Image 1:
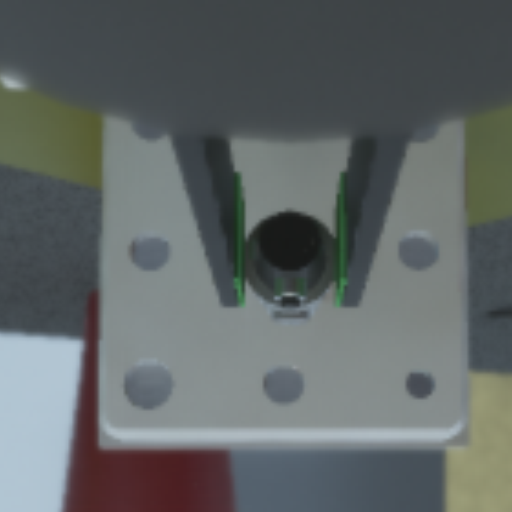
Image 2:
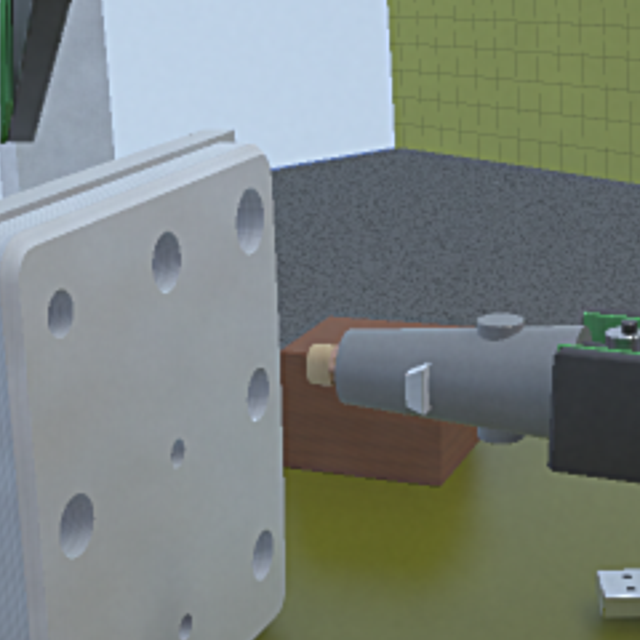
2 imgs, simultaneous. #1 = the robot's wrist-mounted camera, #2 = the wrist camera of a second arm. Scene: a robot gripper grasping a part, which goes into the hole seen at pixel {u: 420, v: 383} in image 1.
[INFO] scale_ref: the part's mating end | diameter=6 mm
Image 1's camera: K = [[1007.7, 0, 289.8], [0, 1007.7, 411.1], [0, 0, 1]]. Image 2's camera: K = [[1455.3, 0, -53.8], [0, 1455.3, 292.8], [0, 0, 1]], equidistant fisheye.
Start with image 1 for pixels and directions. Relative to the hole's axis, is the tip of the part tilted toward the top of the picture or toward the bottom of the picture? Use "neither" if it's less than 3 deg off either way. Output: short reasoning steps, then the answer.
Tip at (291, 304)
50 mm back along its center line: (289, 245)
If it were straight, that would be at (287, 242)
The difference has a component of 3.4 px toward the bottom of the picture
At about 6.16 px/mm, that's 3.4 / 6.16 = 0.6 mm
Its rear end leans asin(0.6 / 50) = 1° that way, so its tip points toward the top of the picture
Final answer: neither

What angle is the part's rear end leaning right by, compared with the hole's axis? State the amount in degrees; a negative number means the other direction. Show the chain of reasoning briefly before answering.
Tip at (291, 304)
50 mm back along its center line: (289, 245)
If it were straight, that would be at (287, 242)
The difference has a component of 2.2 px right
At about 6.28 px/mm, that's 2.2 / 6.28 = 0.4 mm
Its rear end leans asin(0.4 / 50) = 0° that way
Final answer: 0

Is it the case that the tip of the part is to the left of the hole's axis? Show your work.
Tip at (291, 304), hole at (420, 383)
Gap along the axis ≈ 24.9 mm
Pushed straight in, it lands at (292, 325)
Its miss has a component of 127.1 px left
Scale that way ≈ 4.3 px/mm
Offset = 127.1 / 4.3 = 29.6 mm
Final answer: Yes

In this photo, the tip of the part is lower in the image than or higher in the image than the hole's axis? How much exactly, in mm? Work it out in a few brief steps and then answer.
Tip at (291, 304), hole at (420, 383)
Gap along the axis ≈ 24.9 mm
Pushed straight in, it lands at (292, 325)
Its miss has a component of 58.4 px toward the top of the picture
Scale that way ≈ 4.26 px/mm
Offset = 58.4 / 4.26 = 13.7 mm
Final answer: 13.7 mm higher
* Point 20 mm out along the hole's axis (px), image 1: (431, 372)
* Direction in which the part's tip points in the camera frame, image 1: [0.01, 0.08, 1.00]
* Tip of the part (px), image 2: (313, 363)
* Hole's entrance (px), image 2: (60, 313)
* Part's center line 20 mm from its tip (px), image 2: (440, 373)
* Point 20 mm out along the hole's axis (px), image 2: (190, 324)
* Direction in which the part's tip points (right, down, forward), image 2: [-0.80, -0.05, 0.60]
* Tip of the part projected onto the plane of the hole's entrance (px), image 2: (166, 350)

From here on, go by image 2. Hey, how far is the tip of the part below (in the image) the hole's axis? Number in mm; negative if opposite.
4.0

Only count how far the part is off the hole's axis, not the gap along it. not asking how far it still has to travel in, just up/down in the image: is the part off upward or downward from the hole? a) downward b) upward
a
